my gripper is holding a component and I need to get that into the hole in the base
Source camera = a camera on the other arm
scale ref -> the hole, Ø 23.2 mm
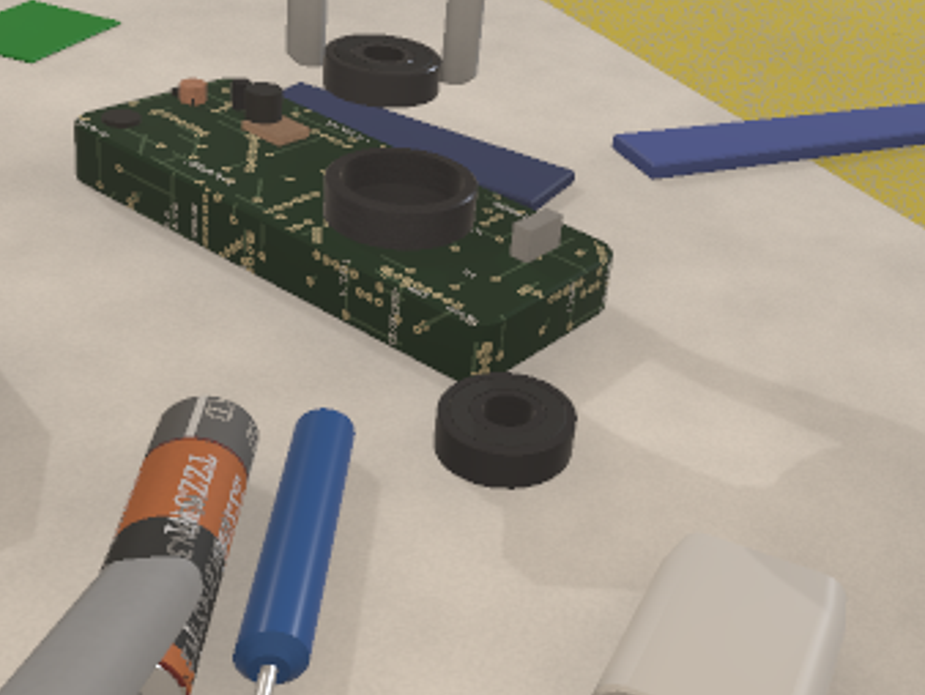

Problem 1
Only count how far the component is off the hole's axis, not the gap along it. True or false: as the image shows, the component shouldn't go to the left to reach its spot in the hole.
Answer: True

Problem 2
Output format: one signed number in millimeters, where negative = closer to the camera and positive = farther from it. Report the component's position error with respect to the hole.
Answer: 21.5

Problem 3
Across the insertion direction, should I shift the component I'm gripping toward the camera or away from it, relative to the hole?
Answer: I should shift it toward the camera.
